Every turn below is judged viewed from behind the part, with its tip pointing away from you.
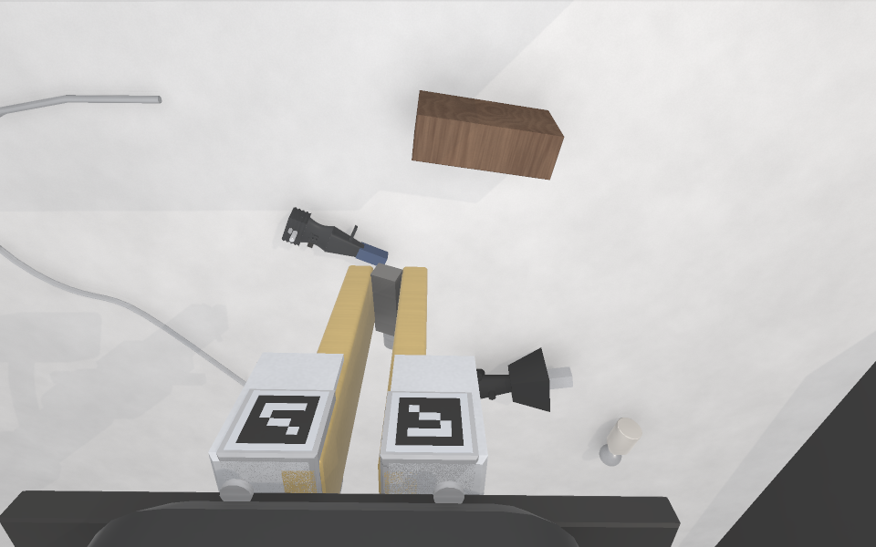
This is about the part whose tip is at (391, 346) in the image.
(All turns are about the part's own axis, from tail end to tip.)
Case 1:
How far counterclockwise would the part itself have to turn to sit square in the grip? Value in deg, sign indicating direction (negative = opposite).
21
